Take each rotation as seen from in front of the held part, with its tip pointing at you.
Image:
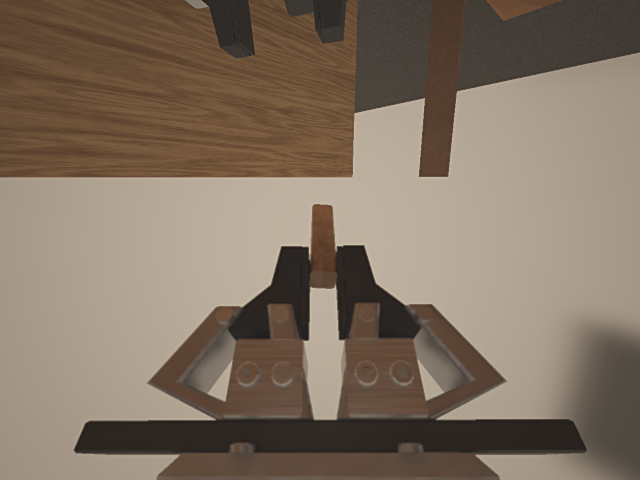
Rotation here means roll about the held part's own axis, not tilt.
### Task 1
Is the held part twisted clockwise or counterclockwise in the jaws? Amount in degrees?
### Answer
Counterclockwise, 6 degrees
